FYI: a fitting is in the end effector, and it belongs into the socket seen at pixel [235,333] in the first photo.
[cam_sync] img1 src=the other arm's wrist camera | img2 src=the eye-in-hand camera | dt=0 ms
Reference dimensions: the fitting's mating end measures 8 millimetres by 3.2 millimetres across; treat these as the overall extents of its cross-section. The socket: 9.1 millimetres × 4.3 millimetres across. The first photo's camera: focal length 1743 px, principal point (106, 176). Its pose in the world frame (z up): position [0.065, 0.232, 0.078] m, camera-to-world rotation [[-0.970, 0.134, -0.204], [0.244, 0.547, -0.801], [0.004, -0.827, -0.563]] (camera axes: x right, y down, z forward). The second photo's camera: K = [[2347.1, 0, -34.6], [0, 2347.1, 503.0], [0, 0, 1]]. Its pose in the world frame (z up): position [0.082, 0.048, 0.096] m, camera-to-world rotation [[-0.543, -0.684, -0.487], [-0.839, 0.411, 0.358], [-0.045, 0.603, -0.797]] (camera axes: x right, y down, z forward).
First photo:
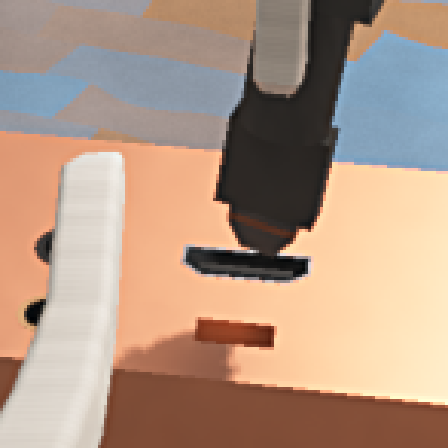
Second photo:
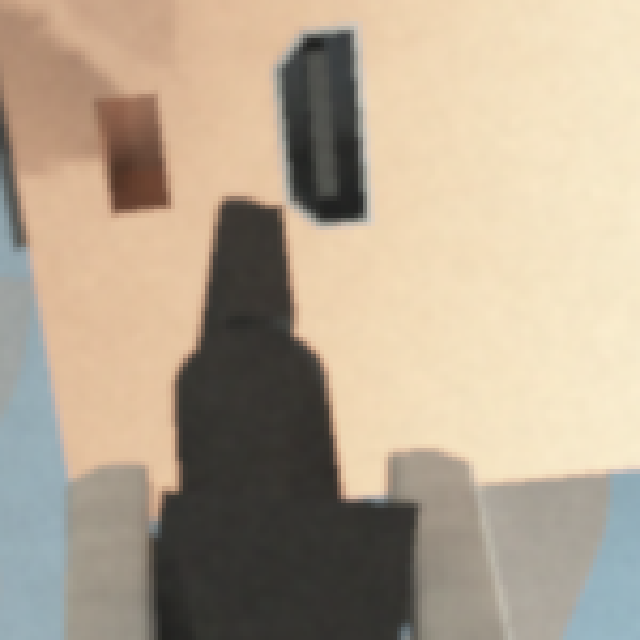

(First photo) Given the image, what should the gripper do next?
Tilt the fitting's back end 6° to the left, pivoting on its leading end. Twist it 13° anticlockwise, as seen from its back end. Shift the fitting 2.1 mm to the left and 6.3 mm nearer to the camera. Then slide it straight in.
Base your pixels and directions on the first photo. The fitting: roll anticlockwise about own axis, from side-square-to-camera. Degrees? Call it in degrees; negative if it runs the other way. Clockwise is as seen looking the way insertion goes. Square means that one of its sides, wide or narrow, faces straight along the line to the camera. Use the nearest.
-11
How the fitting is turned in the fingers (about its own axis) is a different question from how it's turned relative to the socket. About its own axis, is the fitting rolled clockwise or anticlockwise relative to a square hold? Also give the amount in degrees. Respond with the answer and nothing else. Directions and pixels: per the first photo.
8° clockwise
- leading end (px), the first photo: (259, 248)
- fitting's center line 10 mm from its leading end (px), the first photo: (273, 177)
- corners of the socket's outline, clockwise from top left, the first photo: (197, 317), (276, 325), (273, 349), (193, 341)
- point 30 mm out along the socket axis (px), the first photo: (248, 109)
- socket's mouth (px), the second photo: (133, 155)
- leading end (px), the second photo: (233, 221)
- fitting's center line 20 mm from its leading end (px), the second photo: (252, 418)
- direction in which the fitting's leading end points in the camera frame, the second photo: [0.02, -0.68, 0.73]
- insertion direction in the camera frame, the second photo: [0.04, -0.60, 0.80]
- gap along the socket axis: 7.6 mm
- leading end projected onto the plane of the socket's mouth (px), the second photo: (228, 165)
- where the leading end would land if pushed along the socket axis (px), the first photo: (255, 300)
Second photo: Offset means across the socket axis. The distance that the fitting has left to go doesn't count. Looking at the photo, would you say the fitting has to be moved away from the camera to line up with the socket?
No
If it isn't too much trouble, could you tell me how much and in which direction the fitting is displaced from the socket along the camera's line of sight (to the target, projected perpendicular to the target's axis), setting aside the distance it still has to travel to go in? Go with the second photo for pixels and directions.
1.4 mm away from the camera
